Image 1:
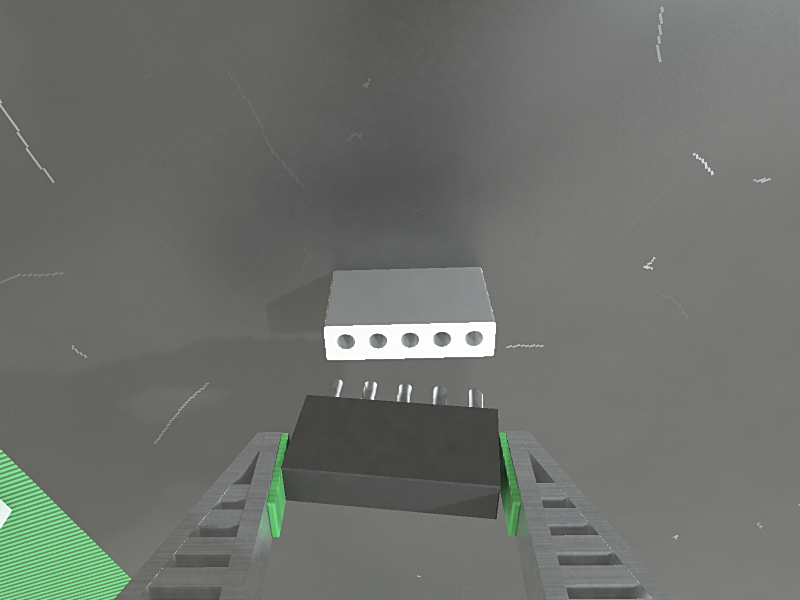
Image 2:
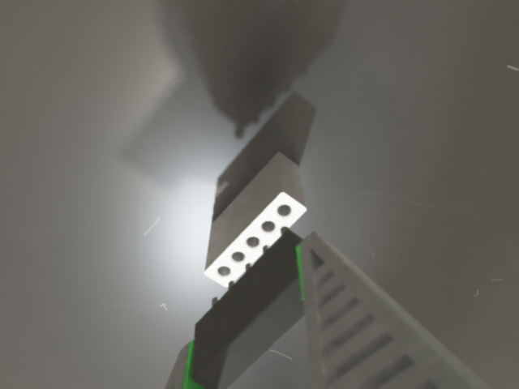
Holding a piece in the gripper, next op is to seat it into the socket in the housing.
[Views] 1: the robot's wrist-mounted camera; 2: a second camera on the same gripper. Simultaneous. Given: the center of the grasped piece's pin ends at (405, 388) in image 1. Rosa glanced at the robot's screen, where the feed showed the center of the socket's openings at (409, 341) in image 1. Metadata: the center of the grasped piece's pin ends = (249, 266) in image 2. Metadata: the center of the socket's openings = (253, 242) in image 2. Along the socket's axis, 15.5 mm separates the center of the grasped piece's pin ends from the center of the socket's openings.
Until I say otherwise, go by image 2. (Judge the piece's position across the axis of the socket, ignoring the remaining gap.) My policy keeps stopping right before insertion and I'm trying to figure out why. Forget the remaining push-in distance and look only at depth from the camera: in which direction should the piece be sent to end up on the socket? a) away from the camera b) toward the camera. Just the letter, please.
a
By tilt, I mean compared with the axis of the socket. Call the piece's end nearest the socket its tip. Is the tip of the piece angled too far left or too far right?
Too far left
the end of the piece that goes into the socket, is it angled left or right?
left
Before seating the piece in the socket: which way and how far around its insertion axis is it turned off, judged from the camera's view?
clockwise 2°
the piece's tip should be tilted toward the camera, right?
yes
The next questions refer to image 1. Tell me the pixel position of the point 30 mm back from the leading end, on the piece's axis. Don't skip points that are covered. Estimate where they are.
(389, 489)
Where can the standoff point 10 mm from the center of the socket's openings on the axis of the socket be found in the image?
(411, 365)
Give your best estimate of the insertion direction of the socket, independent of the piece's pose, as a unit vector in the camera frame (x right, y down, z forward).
[-0.01, -0.52, 0.85]
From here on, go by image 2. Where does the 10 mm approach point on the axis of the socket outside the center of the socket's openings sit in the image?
(252, 262)
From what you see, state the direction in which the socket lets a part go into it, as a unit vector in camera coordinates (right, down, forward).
[0.00, -0.51, 0.86]
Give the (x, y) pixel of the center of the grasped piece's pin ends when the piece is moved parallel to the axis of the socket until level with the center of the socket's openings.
(250, 236)
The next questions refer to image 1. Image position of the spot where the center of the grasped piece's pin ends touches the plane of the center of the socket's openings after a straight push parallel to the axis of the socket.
(404, 349)
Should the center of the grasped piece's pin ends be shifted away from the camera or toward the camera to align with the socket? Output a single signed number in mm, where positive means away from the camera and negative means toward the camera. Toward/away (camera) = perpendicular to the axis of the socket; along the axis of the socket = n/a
-2.4
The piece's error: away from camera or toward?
Away from the camera.
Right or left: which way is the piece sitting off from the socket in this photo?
left
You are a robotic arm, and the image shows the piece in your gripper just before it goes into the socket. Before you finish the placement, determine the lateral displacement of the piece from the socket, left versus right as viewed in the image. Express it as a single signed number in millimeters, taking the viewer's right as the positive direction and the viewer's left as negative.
-1.5 mm
